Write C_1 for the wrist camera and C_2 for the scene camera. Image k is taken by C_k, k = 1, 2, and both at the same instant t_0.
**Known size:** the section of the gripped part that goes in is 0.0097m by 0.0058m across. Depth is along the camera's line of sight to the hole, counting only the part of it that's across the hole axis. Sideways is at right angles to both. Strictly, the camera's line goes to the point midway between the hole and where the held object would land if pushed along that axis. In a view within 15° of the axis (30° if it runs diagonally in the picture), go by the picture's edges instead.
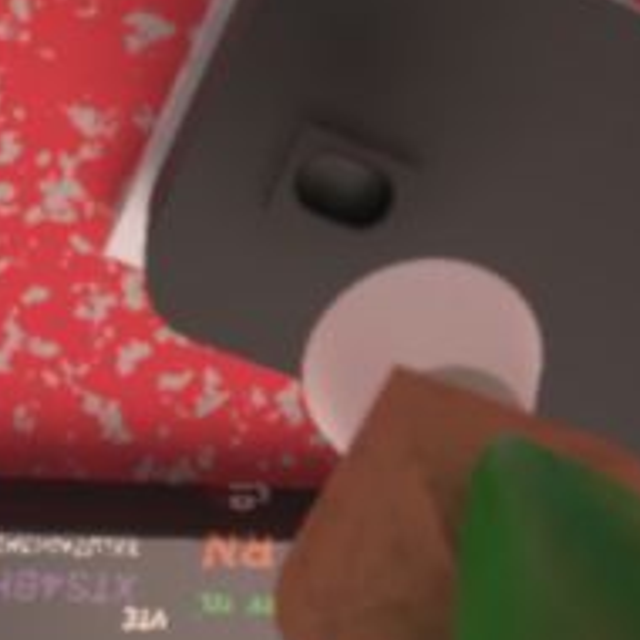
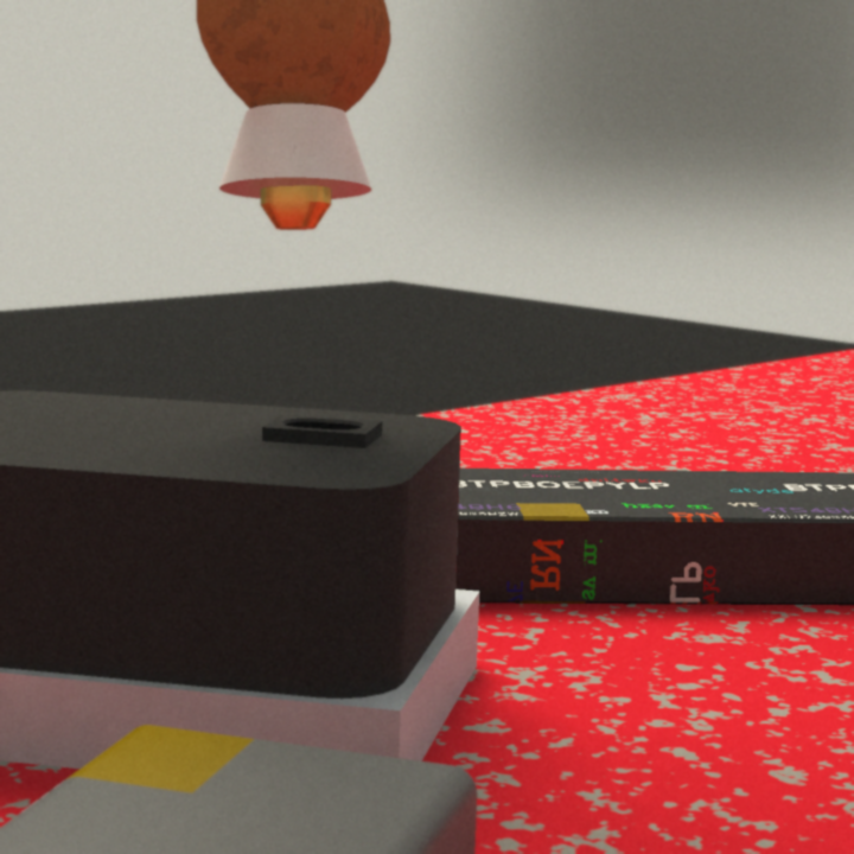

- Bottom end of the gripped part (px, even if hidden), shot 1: [414, 333]
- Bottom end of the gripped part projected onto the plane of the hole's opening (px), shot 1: [374, 252]
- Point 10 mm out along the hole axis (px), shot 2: [324, 350]
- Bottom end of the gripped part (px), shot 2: [295, 228]
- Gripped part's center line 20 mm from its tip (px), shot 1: [454, 476]
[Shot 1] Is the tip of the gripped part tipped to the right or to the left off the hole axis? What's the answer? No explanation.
Right
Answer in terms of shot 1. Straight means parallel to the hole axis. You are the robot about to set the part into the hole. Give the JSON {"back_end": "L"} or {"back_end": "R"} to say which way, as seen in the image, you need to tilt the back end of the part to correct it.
{"back_end": "R"}
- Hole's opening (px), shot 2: [323, 423]
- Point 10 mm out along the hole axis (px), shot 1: [357, 215]
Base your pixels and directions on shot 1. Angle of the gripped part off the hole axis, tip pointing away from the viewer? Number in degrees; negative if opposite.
-10
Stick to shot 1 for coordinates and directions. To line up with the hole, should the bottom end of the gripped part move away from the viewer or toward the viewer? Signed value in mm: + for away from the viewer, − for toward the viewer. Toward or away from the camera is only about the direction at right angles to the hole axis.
-7.5
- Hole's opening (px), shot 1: [345, 191]
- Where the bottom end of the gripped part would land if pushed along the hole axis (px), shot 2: [292, 415]
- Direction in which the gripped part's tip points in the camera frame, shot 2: [0.00, 1.00, -0.03]
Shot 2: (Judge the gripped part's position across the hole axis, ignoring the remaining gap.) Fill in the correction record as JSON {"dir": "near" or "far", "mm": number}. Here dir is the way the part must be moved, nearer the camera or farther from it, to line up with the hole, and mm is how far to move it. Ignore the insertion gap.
{"dir": "near", "mm": 6.2}
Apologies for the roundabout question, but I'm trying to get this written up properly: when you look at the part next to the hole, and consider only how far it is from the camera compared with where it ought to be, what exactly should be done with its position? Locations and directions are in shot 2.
Move it closer to the camera
